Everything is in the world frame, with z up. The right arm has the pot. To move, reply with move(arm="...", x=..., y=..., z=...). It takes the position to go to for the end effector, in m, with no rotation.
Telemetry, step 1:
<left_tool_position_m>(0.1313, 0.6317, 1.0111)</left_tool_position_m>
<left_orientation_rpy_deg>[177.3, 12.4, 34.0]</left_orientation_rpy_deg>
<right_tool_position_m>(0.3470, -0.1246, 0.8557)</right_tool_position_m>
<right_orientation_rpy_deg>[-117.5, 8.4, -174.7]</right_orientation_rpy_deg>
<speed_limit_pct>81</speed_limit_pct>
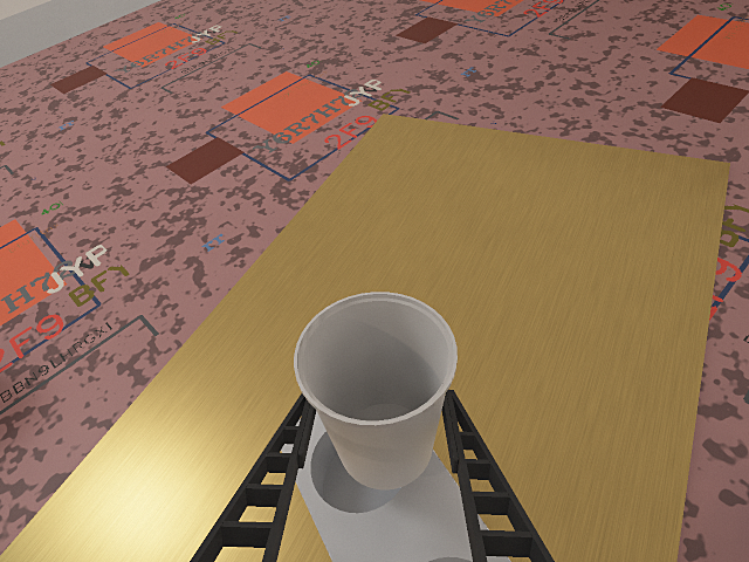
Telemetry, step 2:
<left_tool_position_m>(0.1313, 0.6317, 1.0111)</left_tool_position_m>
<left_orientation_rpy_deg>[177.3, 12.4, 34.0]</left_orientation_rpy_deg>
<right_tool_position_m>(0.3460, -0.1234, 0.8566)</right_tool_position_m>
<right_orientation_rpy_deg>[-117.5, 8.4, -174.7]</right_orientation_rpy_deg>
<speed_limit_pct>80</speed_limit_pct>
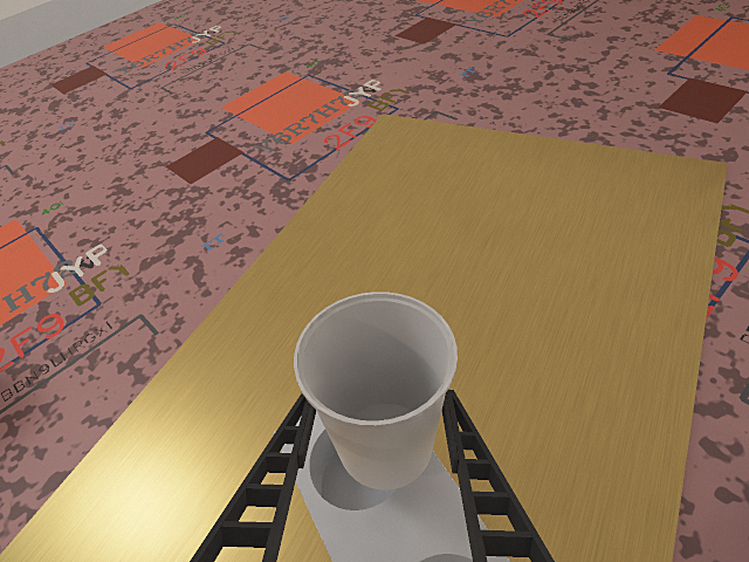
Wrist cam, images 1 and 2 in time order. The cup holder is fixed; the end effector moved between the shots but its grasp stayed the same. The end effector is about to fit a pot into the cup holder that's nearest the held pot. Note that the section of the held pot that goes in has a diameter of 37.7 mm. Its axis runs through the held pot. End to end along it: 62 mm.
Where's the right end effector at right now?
(0.3460, -0.1234, 0.8566)
